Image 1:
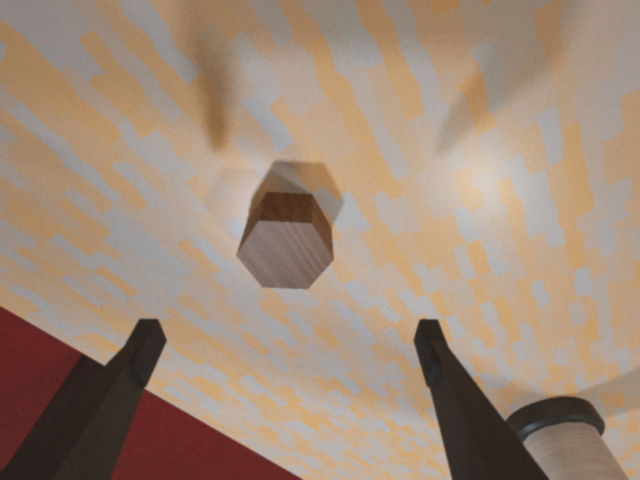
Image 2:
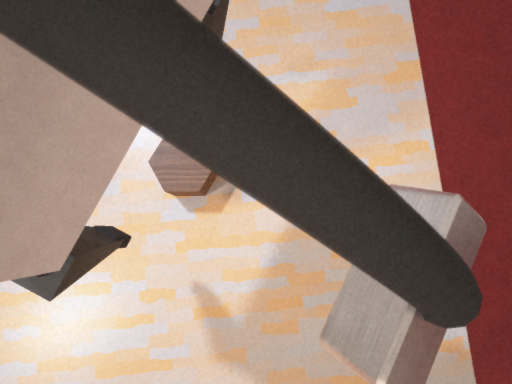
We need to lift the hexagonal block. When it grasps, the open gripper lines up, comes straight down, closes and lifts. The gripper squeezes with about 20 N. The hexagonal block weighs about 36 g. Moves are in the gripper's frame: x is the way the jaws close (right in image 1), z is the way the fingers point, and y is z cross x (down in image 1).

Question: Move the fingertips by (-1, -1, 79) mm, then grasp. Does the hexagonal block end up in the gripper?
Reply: Yes
